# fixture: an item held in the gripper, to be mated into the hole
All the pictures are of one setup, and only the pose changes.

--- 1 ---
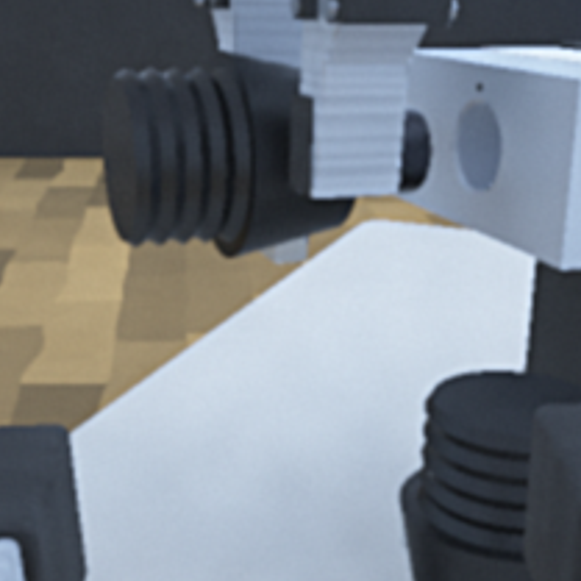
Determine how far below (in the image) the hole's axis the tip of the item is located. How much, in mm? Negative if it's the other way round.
0.0
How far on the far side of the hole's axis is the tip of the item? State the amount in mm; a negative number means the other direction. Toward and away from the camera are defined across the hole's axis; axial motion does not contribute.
0.0
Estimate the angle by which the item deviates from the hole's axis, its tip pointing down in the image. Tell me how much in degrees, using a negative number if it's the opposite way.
0
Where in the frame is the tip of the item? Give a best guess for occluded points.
(411, 149)
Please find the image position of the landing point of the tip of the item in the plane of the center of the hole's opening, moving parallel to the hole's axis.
(475, 147)

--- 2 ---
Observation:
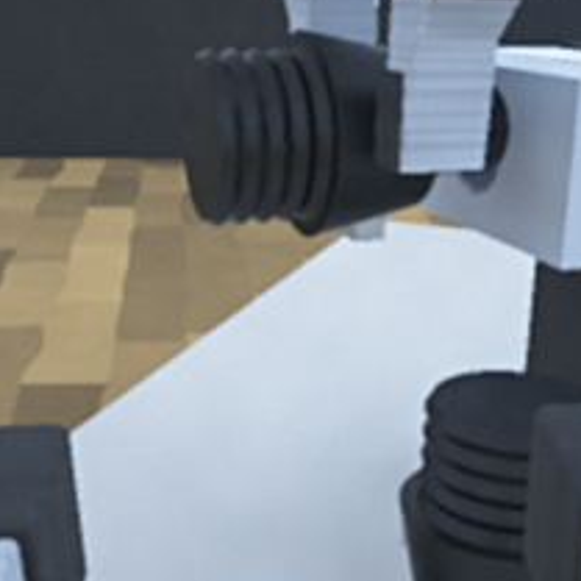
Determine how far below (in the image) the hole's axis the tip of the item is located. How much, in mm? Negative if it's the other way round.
-4.7
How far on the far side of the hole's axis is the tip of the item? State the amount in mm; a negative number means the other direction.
-6.5
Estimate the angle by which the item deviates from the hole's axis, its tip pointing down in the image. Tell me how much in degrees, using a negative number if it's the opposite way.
-1
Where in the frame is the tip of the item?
(488, 127)
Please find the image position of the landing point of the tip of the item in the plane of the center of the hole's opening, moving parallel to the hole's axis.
(490, 127)

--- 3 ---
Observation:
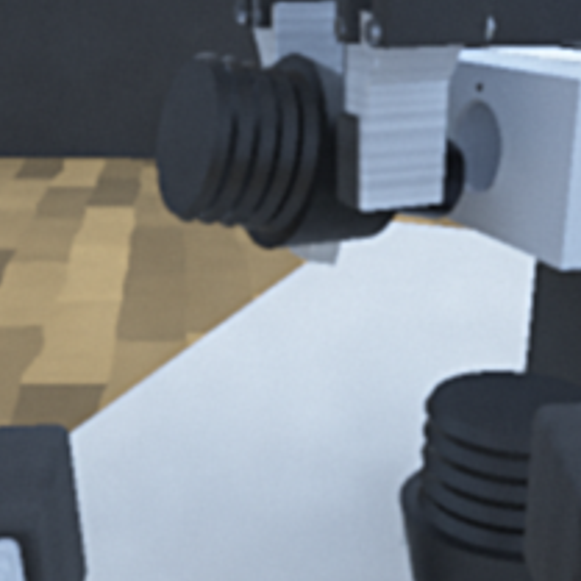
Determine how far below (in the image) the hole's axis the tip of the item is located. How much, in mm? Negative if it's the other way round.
7.7
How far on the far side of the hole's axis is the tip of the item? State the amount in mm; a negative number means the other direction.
11.3
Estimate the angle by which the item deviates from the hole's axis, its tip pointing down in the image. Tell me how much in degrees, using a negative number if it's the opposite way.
10
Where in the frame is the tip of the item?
(442, 179)
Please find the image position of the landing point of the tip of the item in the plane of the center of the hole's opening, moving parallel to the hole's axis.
(453, 179)

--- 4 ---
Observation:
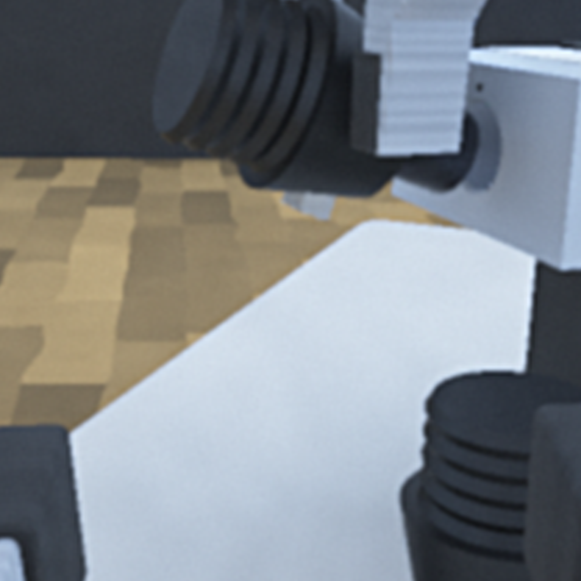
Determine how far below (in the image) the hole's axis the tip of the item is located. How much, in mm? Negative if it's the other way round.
1.3
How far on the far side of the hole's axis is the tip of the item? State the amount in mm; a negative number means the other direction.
-1.9
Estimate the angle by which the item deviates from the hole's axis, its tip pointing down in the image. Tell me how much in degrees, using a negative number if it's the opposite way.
19
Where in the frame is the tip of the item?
(453, 153)
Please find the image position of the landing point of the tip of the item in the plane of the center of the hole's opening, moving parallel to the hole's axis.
(480, 152)

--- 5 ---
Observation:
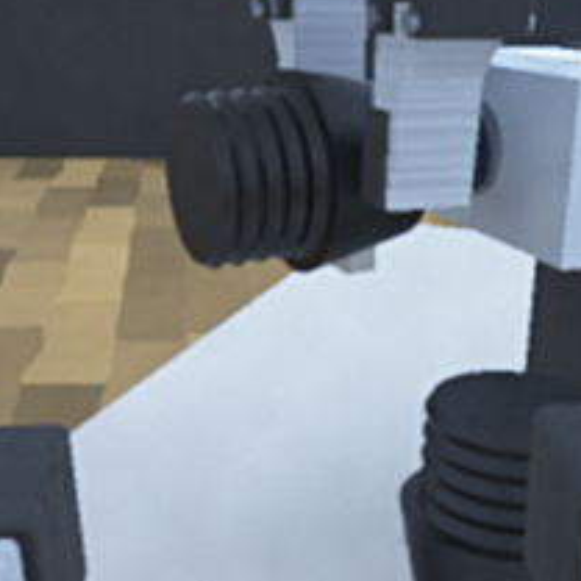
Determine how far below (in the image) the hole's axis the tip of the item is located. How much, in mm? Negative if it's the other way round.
1.0
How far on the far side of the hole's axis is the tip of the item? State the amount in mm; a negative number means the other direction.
-2.3
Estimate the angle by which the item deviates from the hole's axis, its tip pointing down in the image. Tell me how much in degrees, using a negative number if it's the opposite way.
-4
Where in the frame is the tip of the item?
(467, 151)
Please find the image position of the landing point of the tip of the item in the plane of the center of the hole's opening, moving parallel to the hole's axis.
(480, 151)

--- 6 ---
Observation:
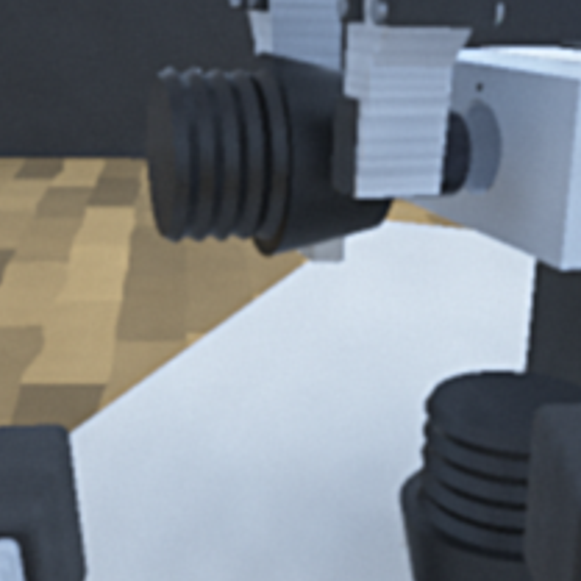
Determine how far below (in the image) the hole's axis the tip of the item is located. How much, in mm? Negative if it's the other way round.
1.2
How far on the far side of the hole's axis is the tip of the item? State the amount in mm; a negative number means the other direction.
-2.8
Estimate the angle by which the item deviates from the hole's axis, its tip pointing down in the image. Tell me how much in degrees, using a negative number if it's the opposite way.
1
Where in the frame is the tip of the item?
(452, 153)
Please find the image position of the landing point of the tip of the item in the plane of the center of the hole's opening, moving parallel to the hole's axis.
(482, 151)

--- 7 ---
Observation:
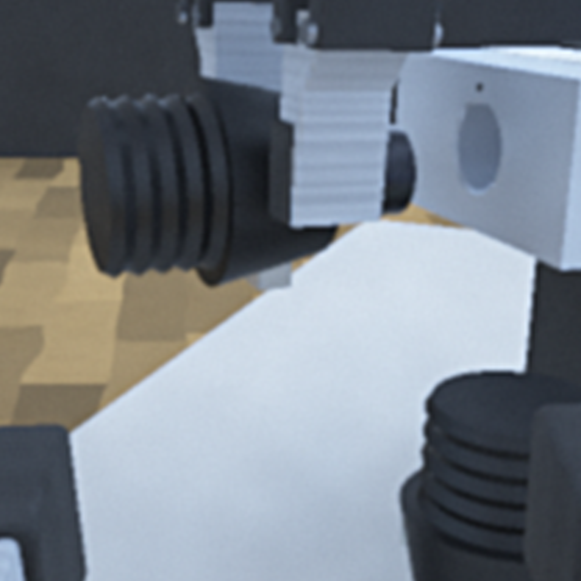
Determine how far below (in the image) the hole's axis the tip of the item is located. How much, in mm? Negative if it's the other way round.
4.6
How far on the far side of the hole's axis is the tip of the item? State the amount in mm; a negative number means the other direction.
-4.5
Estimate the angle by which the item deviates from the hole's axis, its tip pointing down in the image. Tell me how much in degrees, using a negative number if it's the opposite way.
-1
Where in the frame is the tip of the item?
(396, 169)
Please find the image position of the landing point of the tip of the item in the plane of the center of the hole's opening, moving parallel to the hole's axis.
(486, 166)

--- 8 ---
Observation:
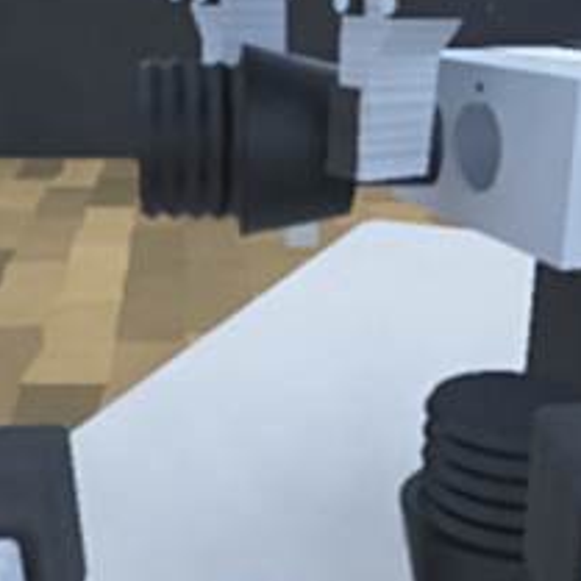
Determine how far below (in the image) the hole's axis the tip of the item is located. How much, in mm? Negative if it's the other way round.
-0.9
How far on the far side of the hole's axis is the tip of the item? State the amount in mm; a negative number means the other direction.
2.9
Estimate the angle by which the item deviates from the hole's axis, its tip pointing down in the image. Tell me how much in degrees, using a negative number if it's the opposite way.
3
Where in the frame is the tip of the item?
(434, 145)
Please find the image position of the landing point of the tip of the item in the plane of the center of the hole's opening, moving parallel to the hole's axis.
(469, 143)
